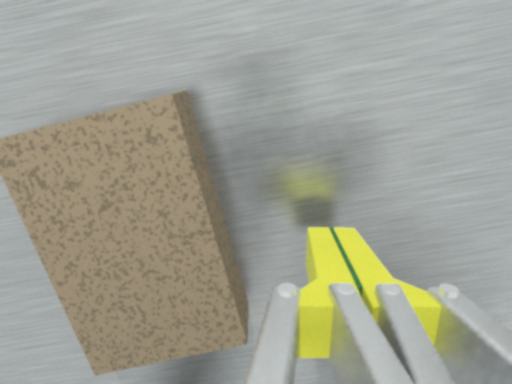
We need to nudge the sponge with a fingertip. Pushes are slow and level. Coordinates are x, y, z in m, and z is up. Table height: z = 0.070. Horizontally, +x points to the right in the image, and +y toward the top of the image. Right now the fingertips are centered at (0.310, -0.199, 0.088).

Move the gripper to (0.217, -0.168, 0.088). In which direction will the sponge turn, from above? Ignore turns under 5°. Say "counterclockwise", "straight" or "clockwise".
counterclockwise
